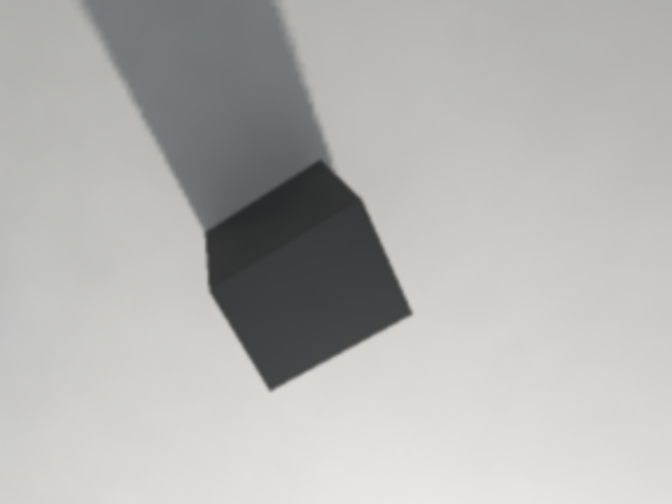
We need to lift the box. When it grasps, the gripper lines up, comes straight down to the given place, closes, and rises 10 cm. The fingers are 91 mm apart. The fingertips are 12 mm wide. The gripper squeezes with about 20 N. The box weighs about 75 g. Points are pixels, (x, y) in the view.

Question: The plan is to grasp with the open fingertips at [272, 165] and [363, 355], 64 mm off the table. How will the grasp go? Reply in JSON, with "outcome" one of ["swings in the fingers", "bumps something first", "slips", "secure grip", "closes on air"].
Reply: {"outcome": "secure grip"}
